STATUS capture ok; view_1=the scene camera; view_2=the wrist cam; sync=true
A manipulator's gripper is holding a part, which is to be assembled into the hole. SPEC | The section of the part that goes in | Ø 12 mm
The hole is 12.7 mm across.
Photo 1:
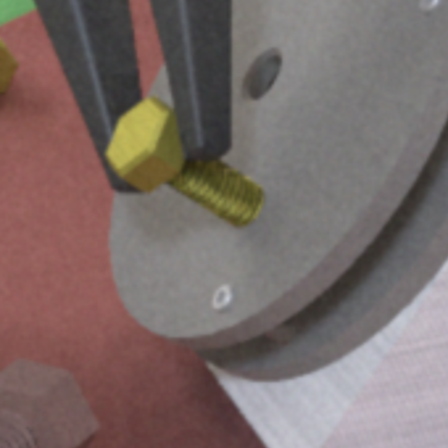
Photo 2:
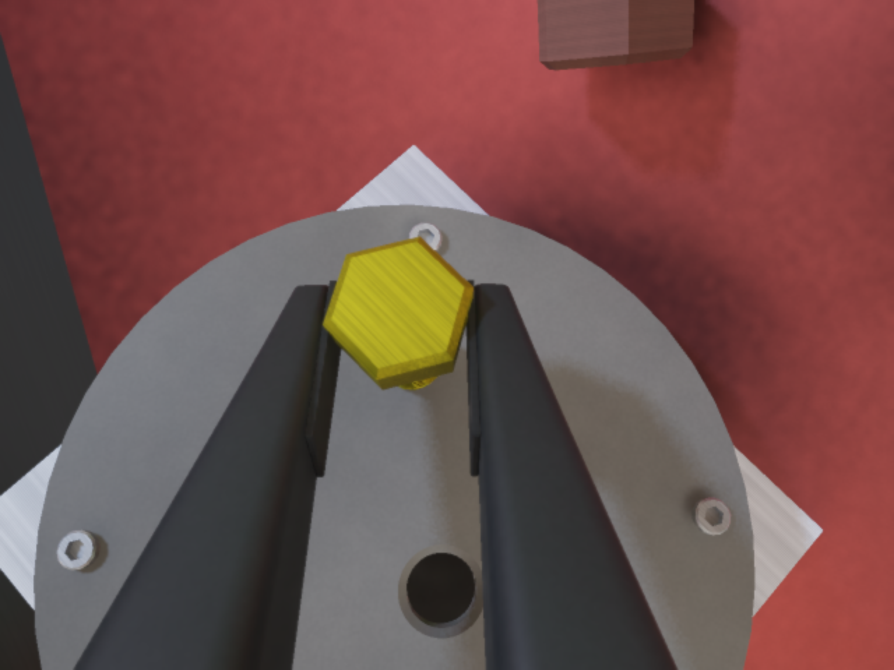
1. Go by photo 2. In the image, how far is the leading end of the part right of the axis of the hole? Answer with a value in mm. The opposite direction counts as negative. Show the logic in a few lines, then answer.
Tip at [412, 359], hole at [442, 590]
Gap along the axis ≈ 0.4 mm
Pushed straight in, it lands at [412, 360]
Its miss has a component of 31.4 px left
Scale that way ≈ 5.45 px/mm
Offset = 31.4 / 5.45 = 5.8 mm
Answer: -5.8

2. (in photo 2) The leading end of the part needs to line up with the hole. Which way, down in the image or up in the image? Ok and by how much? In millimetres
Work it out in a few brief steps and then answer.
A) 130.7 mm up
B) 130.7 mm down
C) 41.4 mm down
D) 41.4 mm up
Tip at [412, 359], hole at [442, 590]
Gap along the axis ≈ 0.4 mm
Pushed straight in, it lands at [412, 360]
Its miss has a component of 229.9 px up in the image
Scale that way ≈ 5.55 px/mm
Offset = 229.9 / 5.55 = 41.4 mm
Answer: C

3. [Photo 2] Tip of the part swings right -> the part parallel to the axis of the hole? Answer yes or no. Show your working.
Tip at [412, 359]
30 mm back along its center line: [401, 316]
If it were straight, that would be at [410, 316]
The difference has a component of 9.3 px left
At about 6.81 px/mm, that's 9.3 / 6.81 = 1.4 mm
Its rear end leans asin(1.4 / 30) = 3° that way, so its tip points right
Answer: no
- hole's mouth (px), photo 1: [261, 75]
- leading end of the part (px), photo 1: [249, 207]
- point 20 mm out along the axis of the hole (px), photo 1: [200, 37]
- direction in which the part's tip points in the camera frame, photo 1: [0.75, 0.50, 0.44]
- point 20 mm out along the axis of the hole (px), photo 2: [446, 607]
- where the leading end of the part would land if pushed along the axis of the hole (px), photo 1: [250, 208]

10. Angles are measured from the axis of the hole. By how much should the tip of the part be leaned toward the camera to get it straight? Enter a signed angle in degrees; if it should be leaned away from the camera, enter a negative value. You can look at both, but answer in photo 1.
2°

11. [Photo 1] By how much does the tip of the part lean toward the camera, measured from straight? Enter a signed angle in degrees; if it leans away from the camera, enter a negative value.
-2°
